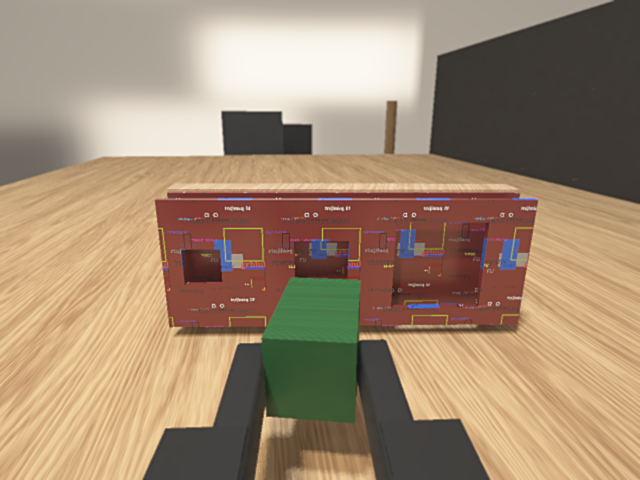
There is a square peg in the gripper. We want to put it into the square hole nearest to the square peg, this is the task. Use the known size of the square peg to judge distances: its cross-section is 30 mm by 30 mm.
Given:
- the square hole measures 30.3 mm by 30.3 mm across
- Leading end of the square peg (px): (325, 310)
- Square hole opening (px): (321, 266)
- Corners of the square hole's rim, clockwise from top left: (294, 241), (349, 241), (347, 291), (294, 291)
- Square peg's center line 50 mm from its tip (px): (309, 381)
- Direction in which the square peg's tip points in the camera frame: [0.12, -0.30, 0.95]
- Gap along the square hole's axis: 53.0 mm
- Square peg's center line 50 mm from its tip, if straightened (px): (332, 382)
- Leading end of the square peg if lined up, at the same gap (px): (325, 310)
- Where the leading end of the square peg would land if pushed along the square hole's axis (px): (321, 266)
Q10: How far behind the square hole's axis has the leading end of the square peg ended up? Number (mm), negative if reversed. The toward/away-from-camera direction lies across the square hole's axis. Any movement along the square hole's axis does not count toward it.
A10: 0.0
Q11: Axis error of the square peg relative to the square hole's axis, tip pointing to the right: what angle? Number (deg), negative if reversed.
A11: +8.5
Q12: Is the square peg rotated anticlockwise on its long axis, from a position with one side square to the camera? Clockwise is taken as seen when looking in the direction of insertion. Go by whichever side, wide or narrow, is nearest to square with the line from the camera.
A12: Yes
